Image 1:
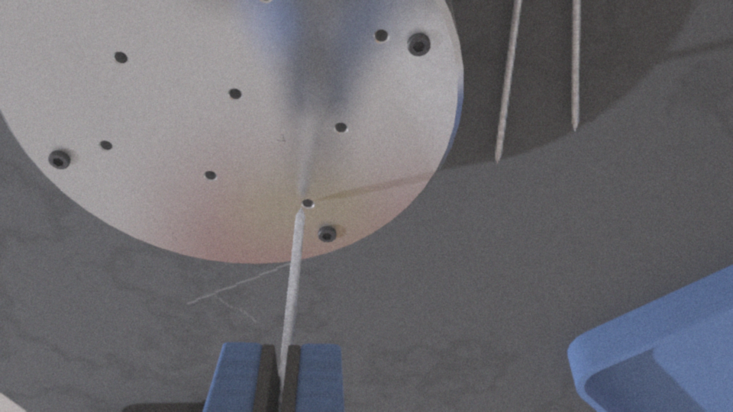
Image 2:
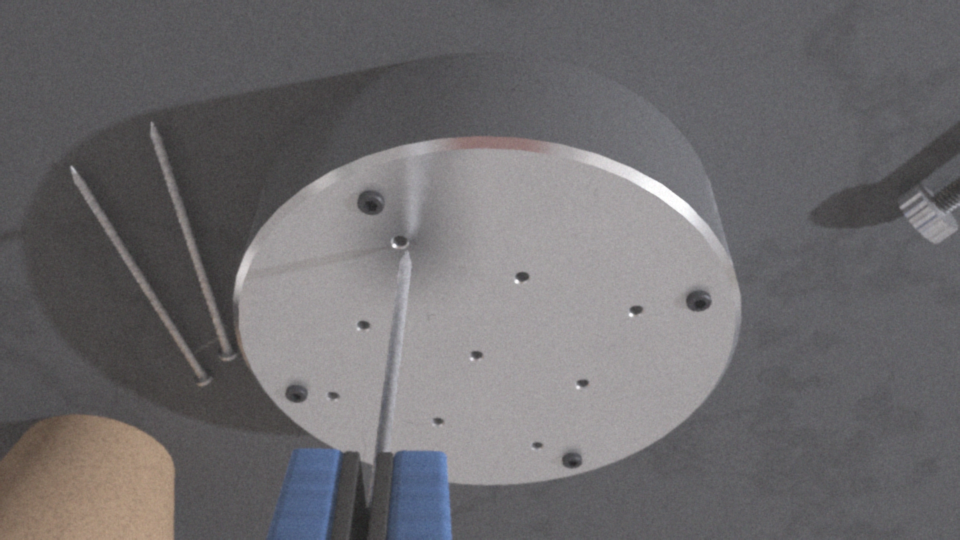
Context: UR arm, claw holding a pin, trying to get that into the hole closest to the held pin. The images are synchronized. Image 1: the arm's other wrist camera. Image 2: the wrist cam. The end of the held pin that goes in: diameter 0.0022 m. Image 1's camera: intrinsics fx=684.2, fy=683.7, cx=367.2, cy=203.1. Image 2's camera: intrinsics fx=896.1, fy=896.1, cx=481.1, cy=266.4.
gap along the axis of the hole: 2 mm
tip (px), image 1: [301, 207]
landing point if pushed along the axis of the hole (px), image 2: [407, 243]
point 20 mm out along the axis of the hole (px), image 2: [390, 324]
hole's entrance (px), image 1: [307, 204]
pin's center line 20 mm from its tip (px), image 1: [295, 264]
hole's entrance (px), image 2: [399, 242]
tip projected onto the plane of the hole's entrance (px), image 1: [301, 203]
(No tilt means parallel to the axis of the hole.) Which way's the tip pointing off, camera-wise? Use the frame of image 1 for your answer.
Away from the camera.
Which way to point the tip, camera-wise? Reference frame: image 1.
Toward the camera.
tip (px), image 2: [407, 250]
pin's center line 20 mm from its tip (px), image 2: [396, 339]
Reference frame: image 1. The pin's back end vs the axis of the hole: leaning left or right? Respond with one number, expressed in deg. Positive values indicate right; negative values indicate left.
+0.6
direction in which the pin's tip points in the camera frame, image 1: [-0.02, -0.61, 0.79]
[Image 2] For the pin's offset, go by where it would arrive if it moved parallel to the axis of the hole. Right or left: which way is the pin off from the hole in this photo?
It's off to the right.
